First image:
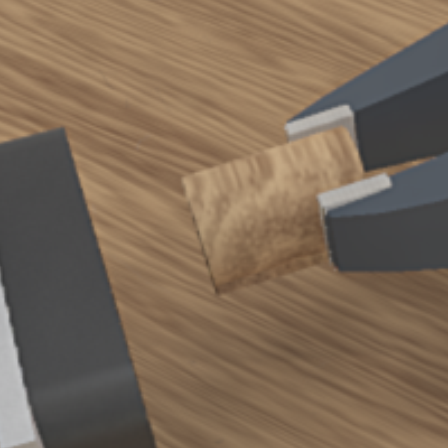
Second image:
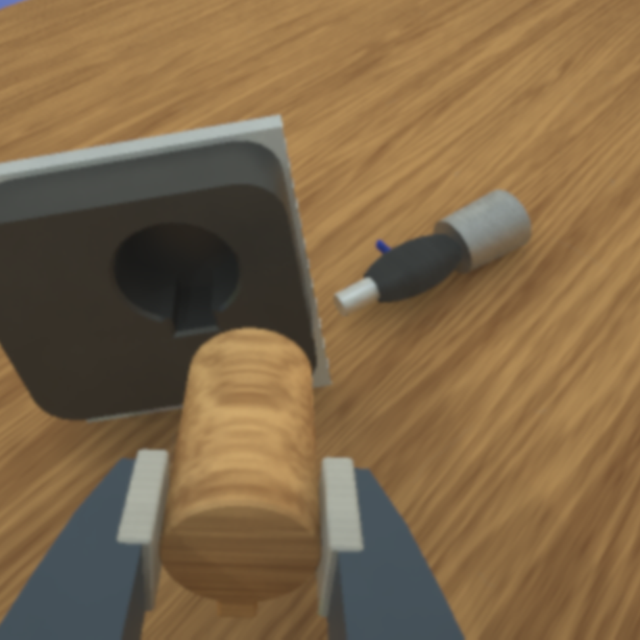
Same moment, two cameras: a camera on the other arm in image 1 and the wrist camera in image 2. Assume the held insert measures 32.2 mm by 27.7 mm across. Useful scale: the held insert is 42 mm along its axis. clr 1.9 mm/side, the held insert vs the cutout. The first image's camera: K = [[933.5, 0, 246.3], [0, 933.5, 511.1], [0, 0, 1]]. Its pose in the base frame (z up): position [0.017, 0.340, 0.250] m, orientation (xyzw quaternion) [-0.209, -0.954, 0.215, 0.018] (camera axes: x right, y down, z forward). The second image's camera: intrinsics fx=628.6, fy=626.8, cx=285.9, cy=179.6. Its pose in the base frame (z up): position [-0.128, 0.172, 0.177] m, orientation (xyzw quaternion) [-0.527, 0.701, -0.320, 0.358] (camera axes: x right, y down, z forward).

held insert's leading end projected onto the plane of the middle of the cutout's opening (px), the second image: (250, 298)
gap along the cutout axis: 24.9 mm

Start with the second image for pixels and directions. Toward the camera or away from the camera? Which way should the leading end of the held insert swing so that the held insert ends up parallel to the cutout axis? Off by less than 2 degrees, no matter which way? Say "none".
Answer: toward

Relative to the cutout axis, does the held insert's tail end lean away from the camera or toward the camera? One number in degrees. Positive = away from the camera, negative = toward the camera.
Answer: -5
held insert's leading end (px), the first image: (197, 233)

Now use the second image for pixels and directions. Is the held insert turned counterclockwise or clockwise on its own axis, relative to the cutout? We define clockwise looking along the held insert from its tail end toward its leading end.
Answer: clockwise

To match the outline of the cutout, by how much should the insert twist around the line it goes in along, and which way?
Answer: Anticlockwise, 14°.
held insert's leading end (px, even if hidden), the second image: (250, 374)
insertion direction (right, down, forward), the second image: [-0.05, -0.54, 0.84]

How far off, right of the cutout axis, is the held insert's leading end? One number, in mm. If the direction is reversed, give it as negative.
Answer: 19.2

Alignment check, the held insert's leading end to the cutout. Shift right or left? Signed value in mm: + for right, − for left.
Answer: -19.2
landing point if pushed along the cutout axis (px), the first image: (102, 258)
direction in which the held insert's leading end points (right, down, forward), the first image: [-0.96, 0.29, 0.04]
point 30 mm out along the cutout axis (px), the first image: (231, 245)

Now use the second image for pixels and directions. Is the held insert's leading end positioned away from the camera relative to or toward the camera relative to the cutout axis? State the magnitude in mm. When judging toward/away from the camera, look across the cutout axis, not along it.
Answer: away, 6.8 mm

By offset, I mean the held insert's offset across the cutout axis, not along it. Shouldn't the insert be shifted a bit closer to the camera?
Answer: Yes
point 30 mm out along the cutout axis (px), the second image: (163, 369)

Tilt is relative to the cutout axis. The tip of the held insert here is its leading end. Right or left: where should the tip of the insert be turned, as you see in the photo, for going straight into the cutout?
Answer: left
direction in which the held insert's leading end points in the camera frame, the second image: [-0.01, -0.45, 0.89]
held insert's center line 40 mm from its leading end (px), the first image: (347, 184)
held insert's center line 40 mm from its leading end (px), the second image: (240, 543)
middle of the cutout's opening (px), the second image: (176, 276)
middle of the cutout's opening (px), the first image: (108, 278)

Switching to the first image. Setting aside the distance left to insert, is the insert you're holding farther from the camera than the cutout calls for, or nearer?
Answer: Farther
